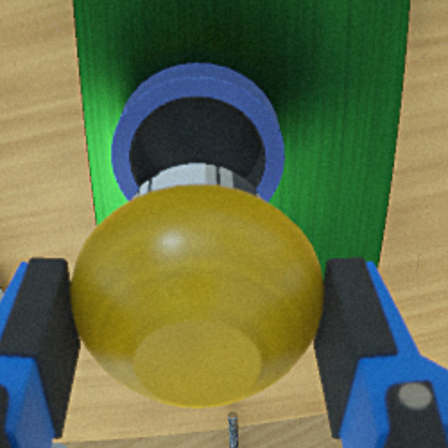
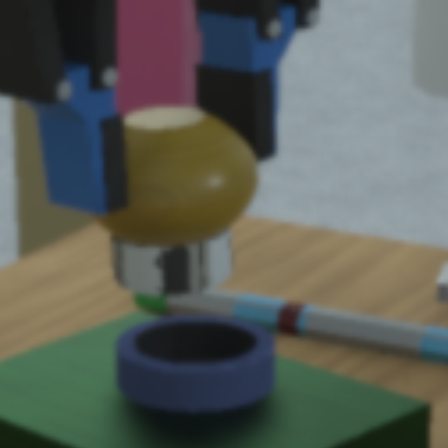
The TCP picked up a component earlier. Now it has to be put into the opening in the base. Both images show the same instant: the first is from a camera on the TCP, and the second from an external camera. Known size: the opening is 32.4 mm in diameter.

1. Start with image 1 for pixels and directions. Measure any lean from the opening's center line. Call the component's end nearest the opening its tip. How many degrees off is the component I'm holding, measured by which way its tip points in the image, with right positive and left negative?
-2°

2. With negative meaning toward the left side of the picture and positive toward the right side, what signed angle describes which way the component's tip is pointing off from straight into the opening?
-2°

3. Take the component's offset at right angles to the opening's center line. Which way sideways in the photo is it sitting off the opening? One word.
right

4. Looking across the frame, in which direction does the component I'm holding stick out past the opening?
To the right.

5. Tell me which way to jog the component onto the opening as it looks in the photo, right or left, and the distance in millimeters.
Left, 0.8 millimeters

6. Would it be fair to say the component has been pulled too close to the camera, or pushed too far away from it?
pushed

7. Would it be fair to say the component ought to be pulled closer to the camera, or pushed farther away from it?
pulled

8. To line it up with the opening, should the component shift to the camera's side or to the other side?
the camera's side
